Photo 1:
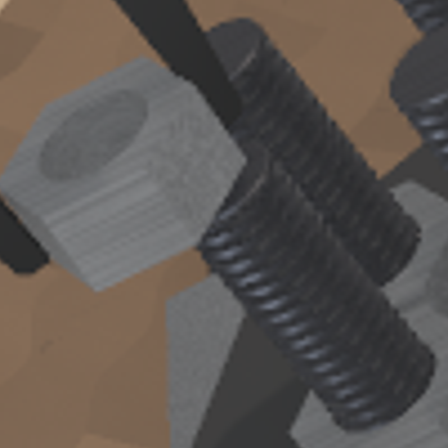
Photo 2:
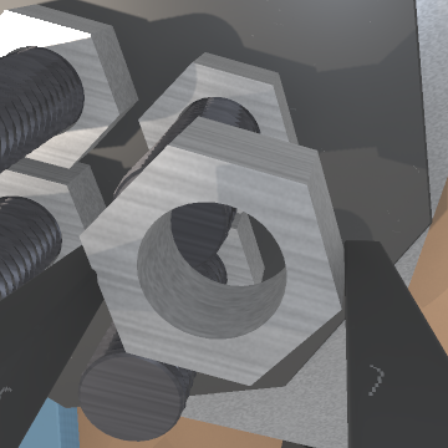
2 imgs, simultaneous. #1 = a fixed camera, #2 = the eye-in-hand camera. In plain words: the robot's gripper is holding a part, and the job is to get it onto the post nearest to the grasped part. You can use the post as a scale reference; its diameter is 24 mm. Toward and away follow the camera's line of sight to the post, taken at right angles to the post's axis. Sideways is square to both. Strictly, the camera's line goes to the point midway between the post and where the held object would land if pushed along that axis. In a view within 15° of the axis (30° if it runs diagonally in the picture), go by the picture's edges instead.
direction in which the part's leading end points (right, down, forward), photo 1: [0.56, 0.66, 0.51]
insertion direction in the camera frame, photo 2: [0.00, -0.36, 0.93]
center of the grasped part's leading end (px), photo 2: (235, 227)

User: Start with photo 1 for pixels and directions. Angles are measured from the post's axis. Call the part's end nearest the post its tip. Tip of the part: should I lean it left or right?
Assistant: Right.
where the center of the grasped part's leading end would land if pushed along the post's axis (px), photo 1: (161, 226)
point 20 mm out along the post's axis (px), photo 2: (142, 263)
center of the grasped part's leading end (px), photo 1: (147, 210)
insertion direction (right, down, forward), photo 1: [0.60, 0.63, 0.49]
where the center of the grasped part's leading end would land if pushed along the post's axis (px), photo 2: (238, 218)
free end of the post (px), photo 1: (217, 182)
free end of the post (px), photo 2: (168, 220)
